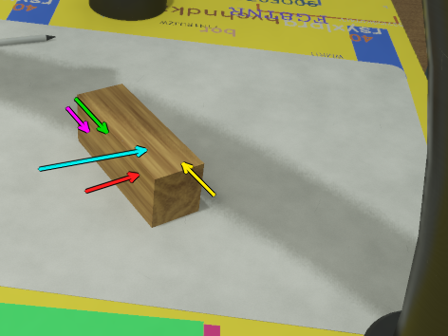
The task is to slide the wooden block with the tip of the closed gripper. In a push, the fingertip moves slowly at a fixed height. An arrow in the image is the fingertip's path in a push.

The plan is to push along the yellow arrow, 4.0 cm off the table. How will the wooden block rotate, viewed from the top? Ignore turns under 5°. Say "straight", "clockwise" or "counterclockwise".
straight
